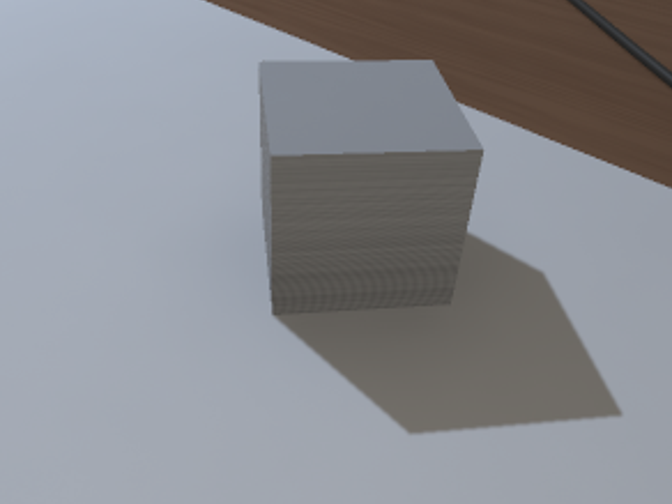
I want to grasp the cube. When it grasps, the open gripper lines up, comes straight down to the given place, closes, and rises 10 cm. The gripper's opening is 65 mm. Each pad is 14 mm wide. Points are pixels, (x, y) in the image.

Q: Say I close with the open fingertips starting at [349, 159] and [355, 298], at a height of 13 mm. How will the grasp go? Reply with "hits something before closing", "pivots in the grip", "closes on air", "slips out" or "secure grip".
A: secure grip
